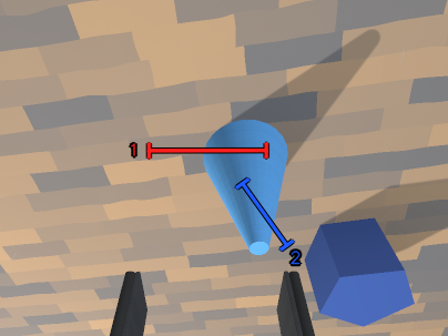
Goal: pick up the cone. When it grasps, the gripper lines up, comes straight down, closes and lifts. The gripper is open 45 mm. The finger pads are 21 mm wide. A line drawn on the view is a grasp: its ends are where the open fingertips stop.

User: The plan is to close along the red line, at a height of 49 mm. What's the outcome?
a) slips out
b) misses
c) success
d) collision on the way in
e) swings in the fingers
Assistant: b
